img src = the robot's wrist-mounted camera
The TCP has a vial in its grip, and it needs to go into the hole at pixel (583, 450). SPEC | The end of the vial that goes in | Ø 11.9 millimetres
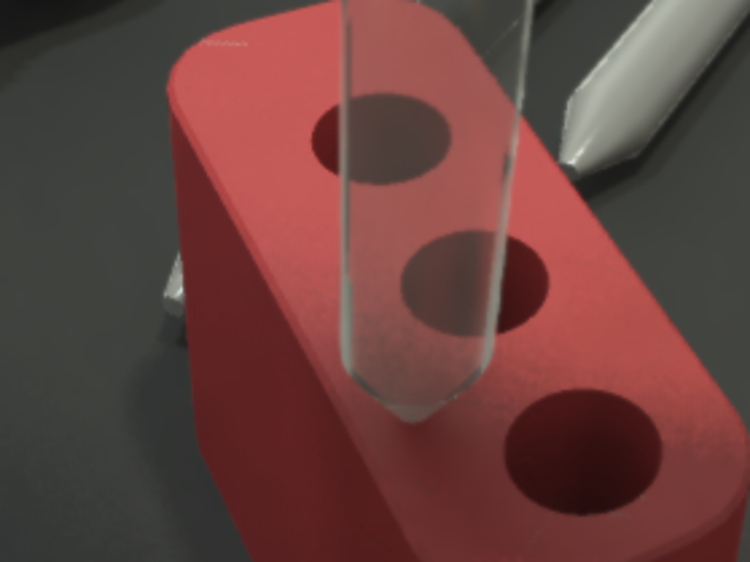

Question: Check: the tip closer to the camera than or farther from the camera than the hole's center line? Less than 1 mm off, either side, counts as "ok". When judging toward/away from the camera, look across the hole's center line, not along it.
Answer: Farther

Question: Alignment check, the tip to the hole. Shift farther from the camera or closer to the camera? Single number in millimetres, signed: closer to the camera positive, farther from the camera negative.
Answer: 4.0

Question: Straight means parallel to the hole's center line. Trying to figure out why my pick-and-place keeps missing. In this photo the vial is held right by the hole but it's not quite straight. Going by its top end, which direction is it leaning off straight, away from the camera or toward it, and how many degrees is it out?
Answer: Toward the camera, 10°

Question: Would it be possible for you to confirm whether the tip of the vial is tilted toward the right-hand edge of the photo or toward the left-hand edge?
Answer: It is tilted toward the left-hand edge.

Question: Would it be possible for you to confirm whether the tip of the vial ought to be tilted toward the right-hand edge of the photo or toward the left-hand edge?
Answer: It ought to be tilted toward the right-hand edge.

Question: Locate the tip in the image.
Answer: (413, 406)

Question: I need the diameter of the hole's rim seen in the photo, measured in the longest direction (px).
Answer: 159 px

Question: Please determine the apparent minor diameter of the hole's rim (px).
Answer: 127 px

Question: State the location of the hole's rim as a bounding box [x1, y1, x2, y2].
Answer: [503, 388, 662, 515]

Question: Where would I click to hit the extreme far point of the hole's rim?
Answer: (584, 388)

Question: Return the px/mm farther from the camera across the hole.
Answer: 9.8

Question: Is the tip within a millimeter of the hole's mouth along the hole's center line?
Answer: Yes

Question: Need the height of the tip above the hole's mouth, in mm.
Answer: 0.4 mm

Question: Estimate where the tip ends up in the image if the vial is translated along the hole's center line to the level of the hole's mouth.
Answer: (413, 410)

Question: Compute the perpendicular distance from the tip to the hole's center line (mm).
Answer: 14.5 mm
